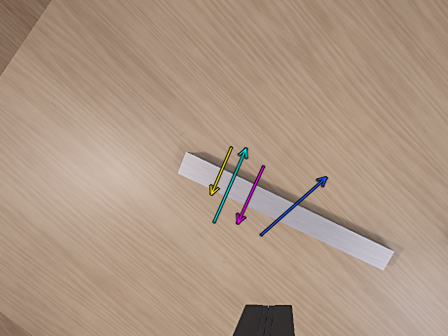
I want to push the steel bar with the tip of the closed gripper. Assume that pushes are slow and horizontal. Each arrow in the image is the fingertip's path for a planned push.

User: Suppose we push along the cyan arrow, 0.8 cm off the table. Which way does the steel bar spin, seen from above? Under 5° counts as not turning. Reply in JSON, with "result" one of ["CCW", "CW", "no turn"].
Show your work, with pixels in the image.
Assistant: The push goes from (214, 222) to (245, 149).
In the image, it goes mostly up.
The center of mass is at (288, 212).
The push's line passes left of the center of mass.
Pushing up, left of the center of mass, turns it clockwise.
Answer: {"result": "CW"}
